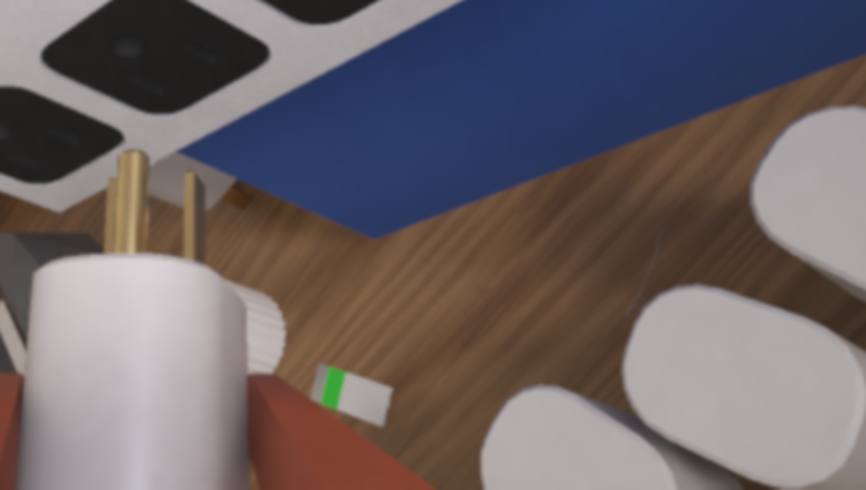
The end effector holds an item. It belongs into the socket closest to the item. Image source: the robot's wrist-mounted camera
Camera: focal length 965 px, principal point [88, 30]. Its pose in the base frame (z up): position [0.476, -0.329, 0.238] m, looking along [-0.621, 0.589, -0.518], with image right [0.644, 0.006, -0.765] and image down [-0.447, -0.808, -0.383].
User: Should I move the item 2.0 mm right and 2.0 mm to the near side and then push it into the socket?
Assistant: Not yet. Swing the item's rear end 4 degrees right and 6 degrees to the near side, pivoting on its leading end. Roll it 29 degrees counterclockwise, as seen from its rear end. Then make that move, and push it straight in.

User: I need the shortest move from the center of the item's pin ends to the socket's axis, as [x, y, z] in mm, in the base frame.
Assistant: [2.8, 0.0, -0.1]

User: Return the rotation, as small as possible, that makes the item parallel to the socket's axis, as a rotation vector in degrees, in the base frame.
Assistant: [-2, 0, 7]

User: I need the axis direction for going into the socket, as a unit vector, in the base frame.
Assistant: [0.00, 1.00, 0.00]

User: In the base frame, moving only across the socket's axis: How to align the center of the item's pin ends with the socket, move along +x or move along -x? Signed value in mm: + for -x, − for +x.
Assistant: -2.8
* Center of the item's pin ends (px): [146, 168]
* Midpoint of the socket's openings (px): [155, 58]
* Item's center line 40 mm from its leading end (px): [137, 447]
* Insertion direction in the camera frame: [0.01, -0.81, 0.59]
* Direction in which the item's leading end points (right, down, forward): [0.06, -0.87, 0.49]

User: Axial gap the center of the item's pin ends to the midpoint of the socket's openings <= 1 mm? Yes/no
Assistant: No
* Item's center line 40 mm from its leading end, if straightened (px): [155, 441]
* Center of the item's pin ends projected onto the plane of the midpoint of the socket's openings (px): [143, 65]
